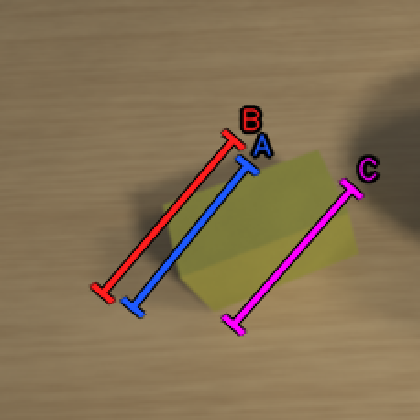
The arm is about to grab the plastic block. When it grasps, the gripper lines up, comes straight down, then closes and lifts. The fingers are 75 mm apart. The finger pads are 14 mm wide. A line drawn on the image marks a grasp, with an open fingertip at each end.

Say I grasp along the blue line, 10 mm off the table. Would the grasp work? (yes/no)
no
